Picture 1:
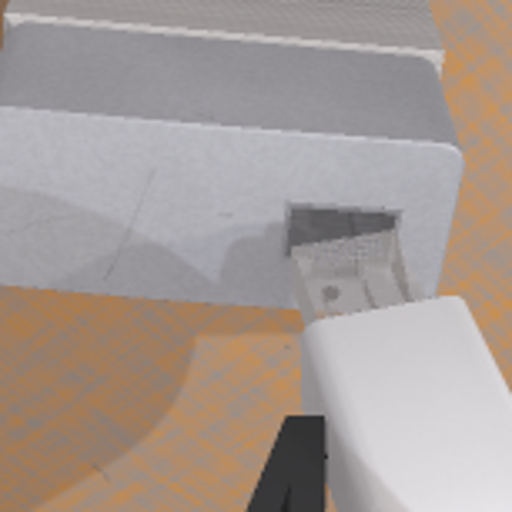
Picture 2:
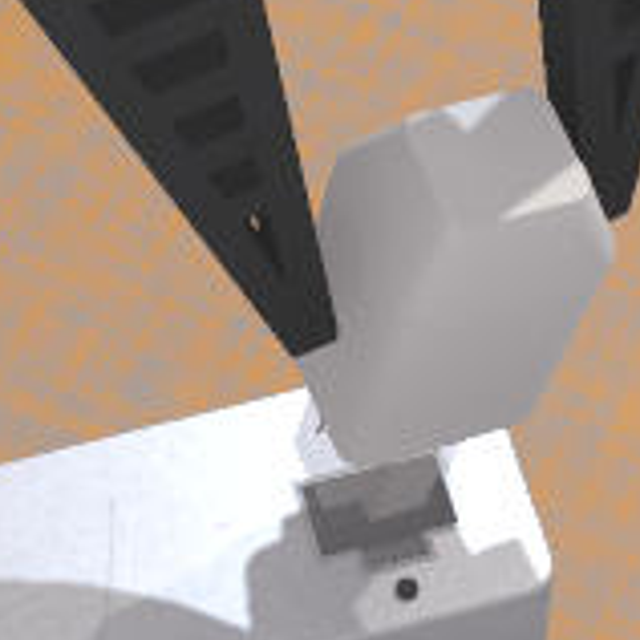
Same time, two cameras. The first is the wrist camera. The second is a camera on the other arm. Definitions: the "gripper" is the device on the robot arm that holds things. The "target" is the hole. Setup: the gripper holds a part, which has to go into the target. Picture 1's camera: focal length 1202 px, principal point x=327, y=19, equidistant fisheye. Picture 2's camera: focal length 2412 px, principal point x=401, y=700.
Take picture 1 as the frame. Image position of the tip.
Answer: x=342, y=258
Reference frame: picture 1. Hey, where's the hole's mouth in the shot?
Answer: x=340, y=235
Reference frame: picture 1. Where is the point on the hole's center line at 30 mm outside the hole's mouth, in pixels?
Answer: x=362, y=413
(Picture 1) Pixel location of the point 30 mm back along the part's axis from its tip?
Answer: x=426, y=463
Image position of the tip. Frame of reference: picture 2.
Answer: x=370, y=458
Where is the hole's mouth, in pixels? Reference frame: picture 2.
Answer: x=379, y=504
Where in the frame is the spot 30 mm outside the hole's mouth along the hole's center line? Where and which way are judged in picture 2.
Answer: x=372, y=314
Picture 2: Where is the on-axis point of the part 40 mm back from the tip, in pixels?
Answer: x=484, y=189
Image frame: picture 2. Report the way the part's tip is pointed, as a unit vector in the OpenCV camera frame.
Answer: [-0.21, 0.38, 0.90]
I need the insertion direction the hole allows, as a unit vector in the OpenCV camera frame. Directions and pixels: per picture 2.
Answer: [0.01, 0.40, 0.92]
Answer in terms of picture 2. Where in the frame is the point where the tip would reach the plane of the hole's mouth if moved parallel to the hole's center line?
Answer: x=371, y=494
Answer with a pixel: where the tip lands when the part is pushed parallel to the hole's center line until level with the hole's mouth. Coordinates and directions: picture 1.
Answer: x=338, y=227
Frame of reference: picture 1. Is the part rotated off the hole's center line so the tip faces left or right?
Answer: left
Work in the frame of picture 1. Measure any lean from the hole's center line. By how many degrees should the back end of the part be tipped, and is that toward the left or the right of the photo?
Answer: 11°, toward the left.
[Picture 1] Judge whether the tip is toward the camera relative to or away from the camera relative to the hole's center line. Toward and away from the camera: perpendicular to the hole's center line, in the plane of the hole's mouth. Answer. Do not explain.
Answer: toward
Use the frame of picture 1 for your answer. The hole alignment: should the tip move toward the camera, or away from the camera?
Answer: away
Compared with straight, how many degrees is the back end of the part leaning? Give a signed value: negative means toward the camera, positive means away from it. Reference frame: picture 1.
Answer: +7°
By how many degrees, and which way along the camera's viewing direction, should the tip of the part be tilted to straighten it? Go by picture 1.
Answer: 7° away from the camera
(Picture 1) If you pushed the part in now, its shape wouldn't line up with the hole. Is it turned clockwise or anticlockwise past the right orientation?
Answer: It's turned anticlockwise past it.
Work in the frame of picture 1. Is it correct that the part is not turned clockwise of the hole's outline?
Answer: Yes
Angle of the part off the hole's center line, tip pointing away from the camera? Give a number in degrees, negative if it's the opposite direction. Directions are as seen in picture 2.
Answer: 1
